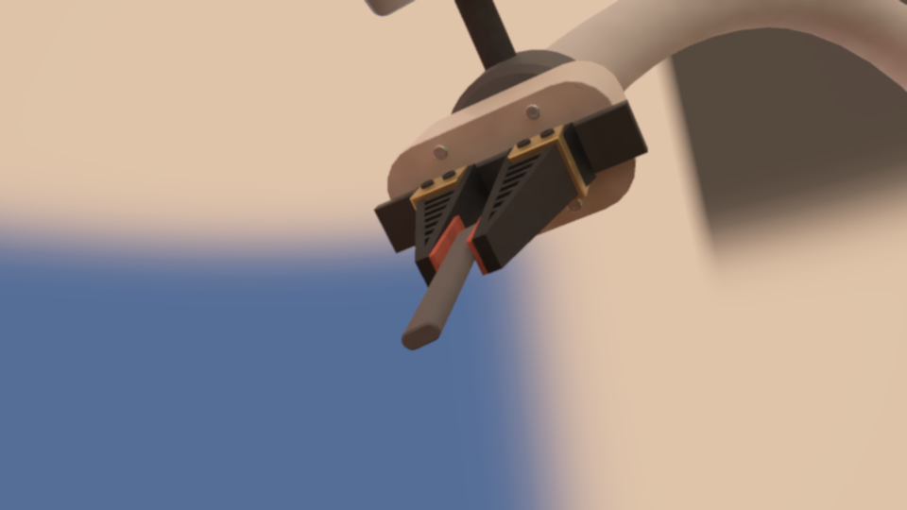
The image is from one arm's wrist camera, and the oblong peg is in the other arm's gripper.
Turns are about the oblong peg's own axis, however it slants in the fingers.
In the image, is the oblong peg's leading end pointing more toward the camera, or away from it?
toward
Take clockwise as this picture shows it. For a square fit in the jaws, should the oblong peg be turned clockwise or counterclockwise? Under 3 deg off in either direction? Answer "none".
clockwise
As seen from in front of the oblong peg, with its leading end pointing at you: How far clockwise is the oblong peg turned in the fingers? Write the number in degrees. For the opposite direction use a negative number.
-5
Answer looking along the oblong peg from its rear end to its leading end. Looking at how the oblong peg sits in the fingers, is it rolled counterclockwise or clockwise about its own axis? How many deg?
clockwise, 5 deg
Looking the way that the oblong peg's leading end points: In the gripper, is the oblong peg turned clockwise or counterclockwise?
clockwise
